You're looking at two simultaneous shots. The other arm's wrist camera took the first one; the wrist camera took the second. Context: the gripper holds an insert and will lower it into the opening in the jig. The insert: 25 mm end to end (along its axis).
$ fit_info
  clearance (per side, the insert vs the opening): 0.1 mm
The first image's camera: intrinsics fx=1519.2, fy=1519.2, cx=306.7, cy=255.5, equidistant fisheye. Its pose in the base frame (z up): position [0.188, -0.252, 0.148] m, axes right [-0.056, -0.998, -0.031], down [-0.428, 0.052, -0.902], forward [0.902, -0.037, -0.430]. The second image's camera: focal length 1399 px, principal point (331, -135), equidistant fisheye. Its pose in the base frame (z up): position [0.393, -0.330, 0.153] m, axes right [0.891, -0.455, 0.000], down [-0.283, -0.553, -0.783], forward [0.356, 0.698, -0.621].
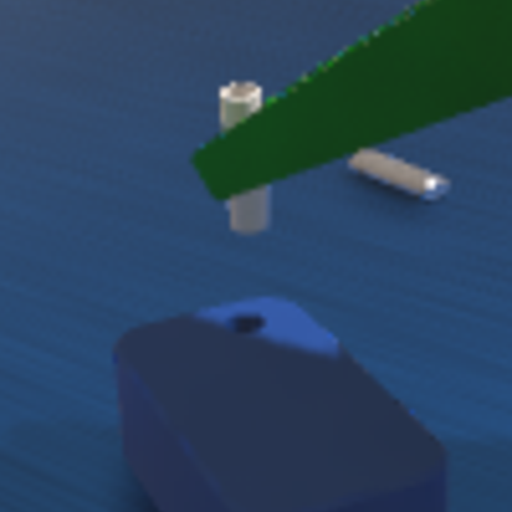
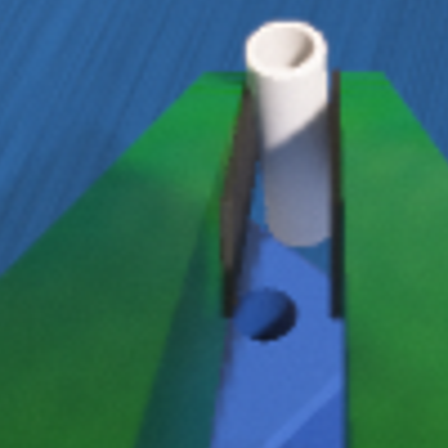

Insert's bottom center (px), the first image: (250, 223)
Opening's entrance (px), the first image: (245, 323)
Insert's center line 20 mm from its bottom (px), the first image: (241, 117)
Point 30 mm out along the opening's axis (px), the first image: (236, 165)
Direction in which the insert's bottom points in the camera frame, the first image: [0.05, 0.88, 0.47]
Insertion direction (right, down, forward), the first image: [0.03, 0.90, 0.43]
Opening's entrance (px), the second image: (264, 314)
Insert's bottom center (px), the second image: (302, 219)
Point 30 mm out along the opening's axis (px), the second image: (253, 140)
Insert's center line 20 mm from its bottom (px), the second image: (288, 84)
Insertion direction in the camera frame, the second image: [0.00, 0.78, 0.62]
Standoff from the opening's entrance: 17.4 mm
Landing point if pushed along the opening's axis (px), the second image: (304, 313)
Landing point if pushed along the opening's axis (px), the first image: (254, 312)
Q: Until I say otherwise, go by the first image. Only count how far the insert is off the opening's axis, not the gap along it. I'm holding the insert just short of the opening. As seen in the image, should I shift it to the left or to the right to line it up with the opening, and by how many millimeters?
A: To the left, 1.8 mm
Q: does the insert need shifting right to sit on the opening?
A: no
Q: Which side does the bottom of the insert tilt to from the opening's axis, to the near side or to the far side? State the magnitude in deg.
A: Far side, 2°
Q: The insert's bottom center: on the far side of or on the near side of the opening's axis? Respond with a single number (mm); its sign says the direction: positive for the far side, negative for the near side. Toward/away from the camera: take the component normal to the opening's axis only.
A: 4.0
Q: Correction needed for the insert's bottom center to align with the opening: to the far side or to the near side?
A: Near side
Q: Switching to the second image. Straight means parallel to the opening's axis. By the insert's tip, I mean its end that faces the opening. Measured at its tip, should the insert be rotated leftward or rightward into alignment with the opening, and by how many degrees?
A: Leftward, 3°
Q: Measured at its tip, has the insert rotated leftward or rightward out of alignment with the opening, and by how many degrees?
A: Rightward, 3°
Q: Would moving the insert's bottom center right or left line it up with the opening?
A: Left
